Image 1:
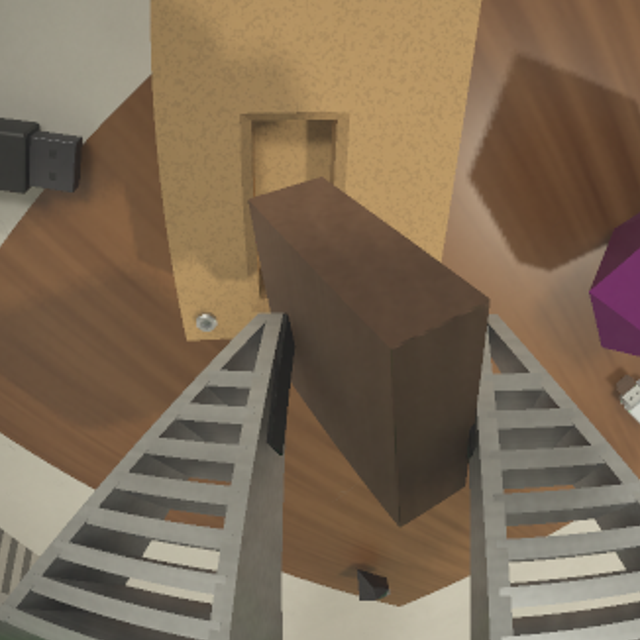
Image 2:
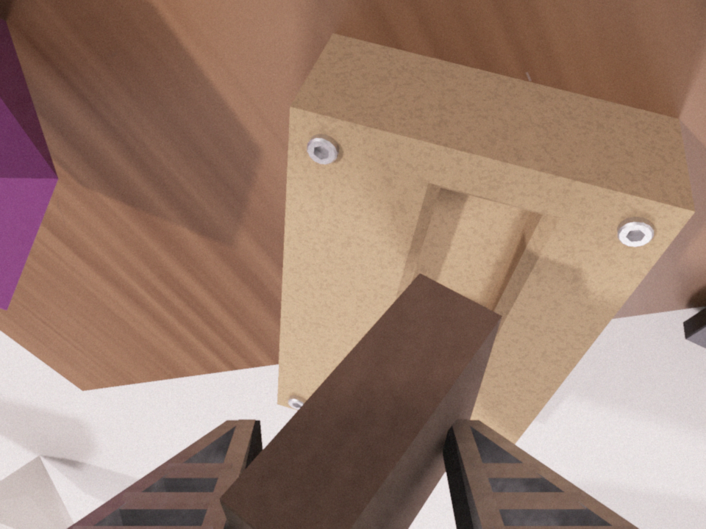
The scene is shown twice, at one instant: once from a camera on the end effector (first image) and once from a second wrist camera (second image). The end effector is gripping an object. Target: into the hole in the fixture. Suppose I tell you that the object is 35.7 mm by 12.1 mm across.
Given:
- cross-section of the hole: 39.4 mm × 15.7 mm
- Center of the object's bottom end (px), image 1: (299, 284)
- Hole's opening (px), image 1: (294, 220)
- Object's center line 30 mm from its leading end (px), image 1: (401, 397)
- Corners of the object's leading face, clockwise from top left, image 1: (247, 198), (321, 176), (340, 348), (284, 373)
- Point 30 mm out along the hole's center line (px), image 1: (303, 314)
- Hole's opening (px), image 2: (457, 290)
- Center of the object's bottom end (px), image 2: (443, 369)
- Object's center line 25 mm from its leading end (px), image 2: (344, 503)
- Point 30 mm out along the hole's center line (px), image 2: (427, 448)
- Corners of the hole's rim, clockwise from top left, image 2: (438, 196), (542, 223), (471, 361), (394, 339)
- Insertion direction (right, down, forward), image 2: [0.25, -0.72, 0.65]
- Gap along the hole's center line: 18.2 mm
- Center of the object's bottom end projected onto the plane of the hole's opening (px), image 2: (460, 280)
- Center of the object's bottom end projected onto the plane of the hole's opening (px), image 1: (294, 232)
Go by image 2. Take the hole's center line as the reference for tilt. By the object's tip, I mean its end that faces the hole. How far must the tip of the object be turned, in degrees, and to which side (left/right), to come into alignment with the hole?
21 degrees, left
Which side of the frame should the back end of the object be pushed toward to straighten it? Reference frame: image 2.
Right
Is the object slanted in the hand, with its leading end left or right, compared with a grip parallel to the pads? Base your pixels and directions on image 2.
Right
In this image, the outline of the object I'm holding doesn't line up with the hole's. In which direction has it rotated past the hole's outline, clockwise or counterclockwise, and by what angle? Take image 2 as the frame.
Counterclockwise, 7°.
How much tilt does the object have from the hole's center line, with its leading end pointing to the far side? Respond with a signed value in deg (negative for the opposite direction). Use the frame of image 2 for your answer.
1
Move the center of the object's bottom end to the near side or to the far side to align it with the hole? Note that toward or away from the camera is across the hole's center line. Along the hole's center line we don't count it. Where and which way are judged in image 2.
Far side
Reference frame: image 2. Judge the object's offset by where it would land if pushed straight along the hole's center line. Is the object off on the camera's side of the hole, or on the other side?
the camera's side
